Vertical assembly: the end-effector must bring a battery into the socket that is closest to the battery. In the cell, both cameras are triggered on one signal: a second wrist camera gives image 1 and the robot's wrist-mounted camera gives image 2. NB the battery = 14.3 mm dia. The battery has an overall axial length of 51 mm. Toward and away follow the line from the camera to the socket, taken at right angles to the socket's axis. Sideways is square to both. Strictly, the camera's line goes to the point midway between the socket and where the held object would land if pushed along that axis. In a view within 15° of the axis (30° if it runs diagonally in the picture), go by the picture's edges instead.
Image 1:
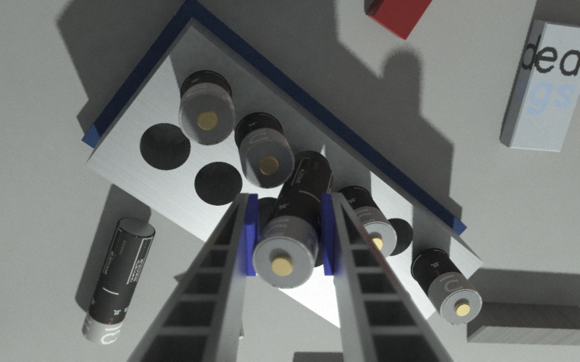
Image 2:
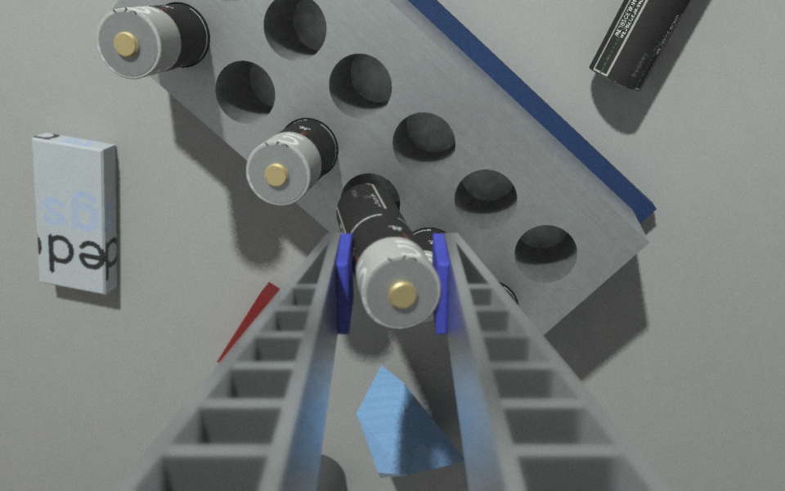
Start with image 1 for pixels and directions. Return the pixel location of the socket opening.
(307, 172)
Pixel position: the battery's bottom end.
(310, 178)
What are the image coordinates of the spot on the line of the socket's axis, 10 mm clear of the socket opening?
(313, 184)
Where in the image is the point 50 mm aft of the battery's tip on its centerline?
(282, 263)
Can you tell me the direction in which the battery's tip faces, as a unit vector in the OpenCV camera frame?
[0.16, -0.39, 0.91]
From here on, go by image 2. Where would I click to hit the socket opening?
(370, 202)
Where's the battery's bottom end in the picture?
(365, 211)
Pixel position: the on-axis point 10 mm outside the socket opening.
(362, 214)
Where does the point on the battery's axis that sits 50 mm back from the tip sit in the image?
(402, 293)
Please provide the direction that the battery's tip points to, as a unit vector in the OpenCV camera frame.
[-0.16, -0.33, 0.93]
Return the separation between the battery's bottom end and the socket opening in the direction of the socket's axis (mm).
6 mm
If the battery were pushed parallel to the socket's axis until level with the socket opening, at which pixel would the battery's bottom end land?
(370, 204)
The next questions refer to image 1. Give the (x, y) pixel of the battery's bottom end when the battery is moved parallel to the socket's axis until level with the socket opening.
(307, 171)
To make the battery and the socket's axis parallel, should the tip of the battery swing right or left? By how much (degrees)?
left, 17 deg
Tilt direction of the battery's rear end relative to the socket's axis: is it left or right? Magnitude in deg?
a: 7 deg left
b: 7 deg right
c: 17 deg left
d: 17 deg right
c
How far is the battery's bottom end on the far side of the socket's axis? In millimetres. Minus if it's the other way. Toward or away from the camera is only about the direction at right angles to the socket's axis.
0
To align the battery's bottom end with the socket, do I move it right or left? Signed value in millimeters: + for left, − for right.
0
